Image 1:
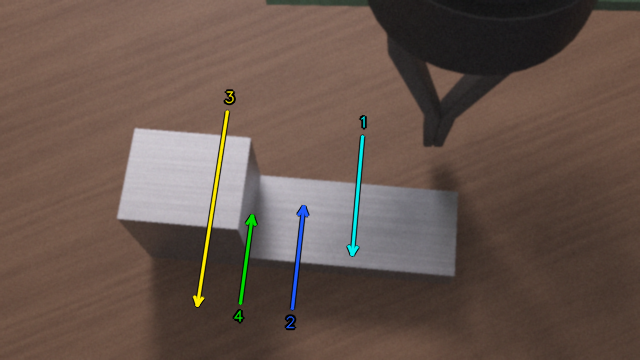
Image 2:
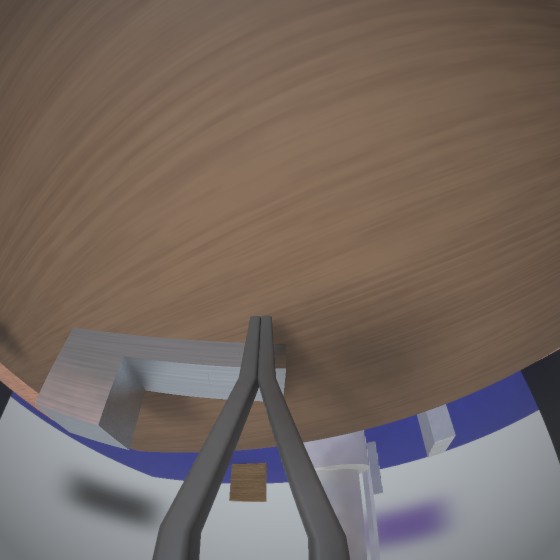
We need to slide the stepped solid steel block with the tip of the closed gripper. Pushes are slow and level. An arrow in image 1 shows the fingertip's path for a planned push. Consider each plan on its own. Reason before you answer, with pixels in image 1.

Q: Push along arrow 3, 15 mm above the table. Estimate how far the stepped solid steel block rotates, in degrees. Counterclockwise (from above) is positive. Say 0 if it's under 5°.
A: Center of mass: (252, 211)
Path: (227, 111) to (197, 305)
Looking along the push, its line passes 18 mm right of the center of mass.
Pushing on the right turns it counterclockwise.
Answer: 44

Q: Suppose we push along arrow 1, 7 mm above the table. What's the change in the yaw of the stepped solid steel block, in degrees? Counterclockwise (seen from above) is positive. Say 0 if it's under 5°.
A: Center of mass: (252, 211)
Path: (362, 136) to (352, 254)
Looking along the push, its line passes 43 mm left of the center of mass.
Pushing on the left turns it clockwise.
Answer: -27
